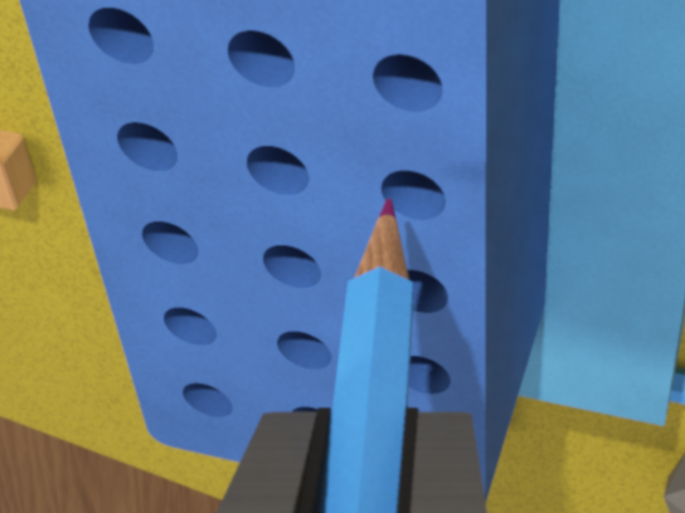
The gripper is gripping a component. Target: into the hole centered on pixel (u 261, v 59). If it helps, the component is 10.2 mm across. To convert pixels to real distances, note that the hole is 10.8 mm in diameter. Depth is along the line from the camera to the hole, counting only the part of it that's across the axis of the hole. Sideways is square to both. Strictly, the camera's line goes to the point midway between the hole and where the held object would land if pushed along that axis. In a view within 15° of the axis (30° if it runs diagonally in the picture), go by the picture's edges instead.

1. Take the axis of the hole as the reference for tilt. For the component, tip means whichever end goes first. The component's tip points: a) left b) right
a

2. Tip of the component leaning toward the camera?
No

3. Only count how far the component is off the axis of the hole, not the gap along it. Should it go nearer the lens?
Yes

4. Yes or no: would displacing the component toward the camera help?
Yes

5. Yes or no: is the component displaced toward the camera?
No

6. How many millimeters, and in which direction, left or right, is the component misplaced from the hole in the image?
27.0 mm, right
